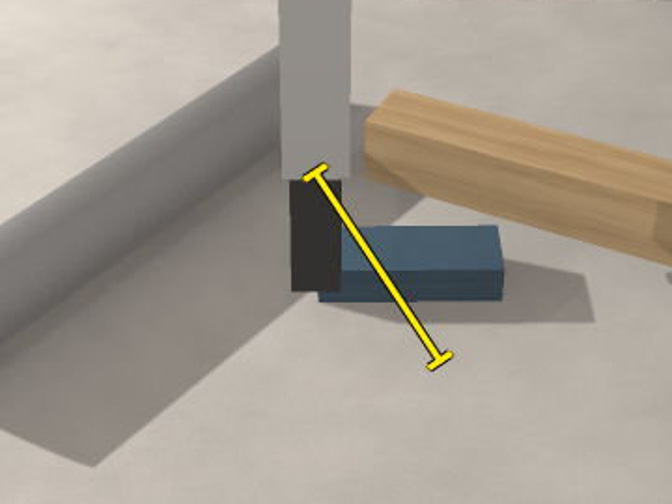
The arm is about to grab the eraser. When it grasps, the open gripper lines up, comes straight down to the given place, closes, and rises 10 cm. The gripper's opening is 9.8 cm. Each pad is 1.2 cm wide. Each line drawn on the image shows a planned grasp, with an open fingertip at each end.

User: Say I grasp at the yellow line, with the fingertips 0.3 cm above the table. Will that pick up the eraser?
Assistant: Yes.
